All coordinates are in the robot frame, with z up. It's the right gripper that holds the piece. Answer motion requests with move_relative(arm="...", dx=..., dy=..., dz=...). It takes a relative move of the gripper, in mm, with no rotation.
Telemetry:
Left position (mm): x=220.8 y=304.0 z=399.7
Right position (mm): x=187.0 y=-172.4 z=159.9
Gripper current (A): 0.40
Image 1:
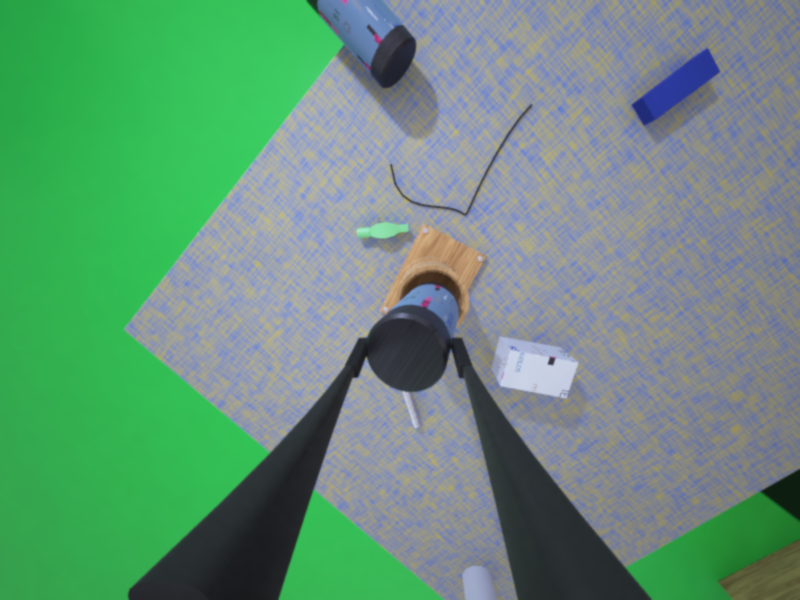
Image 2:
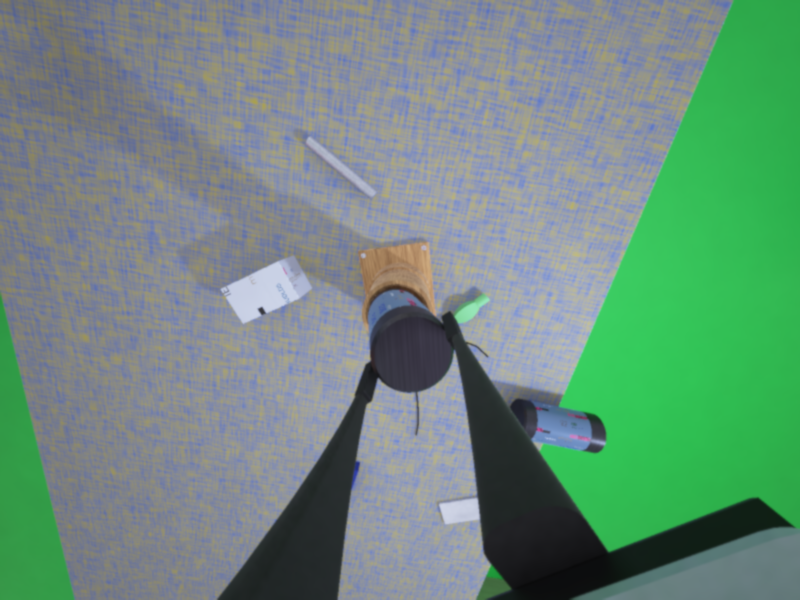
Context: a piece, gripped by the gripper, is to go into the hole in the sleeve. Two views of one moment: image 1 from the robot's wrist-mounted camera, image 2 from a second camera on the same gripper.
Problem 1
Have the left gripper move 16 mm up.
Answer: move_relative(arm="left", dx=0.0, dy=0.0, dz=16.0)

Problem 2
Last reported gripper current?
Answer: 0.40 A
